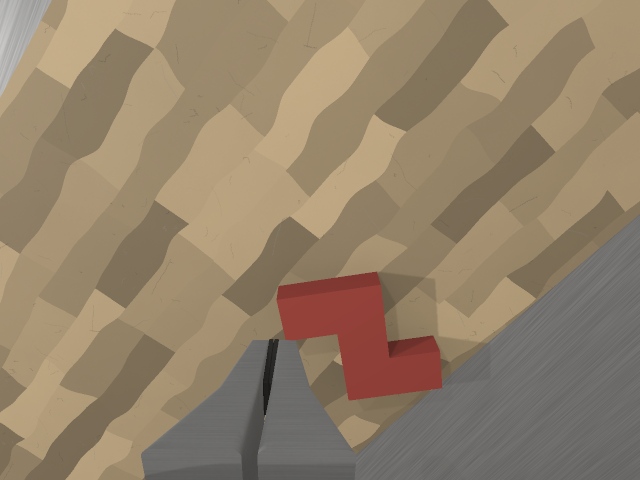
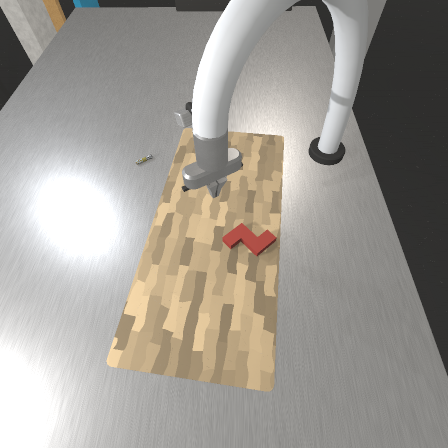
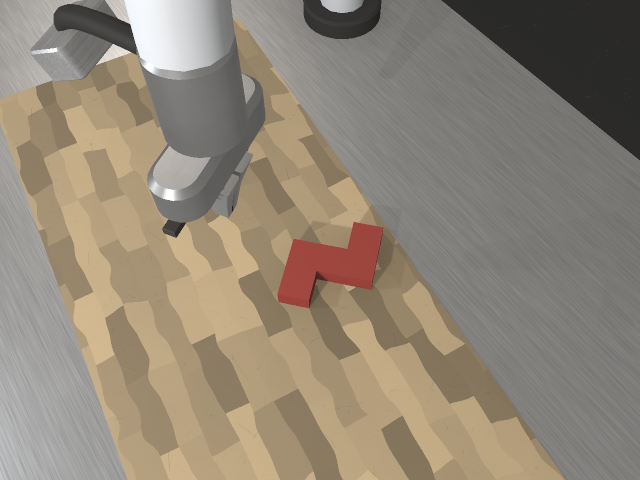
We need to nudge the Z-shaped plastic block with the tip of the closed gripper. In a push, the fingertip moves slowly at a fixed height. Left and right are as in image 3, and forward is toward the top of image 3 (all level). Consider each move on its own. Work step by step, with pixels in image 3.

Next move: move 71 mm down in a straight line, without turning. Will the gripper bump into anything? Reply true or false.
Path of the gripper's tip: [226, 209] to [237, 258]
Height above the table: 109 mm to 39 mm
Nothing is in the way.
Answer: false

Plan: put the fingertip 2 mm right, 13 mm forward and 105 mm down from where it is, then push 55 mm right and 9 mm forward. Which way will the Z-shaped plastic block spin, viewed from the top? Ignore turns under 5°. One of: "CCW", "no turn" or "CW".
Center of mass: [332, 264]
Path: [245, 264] to [307, 255]
Looking along the push, its line passes 14 mm left of the center of mass.
Pushing on the left turns it clockwise.
Answer: CW
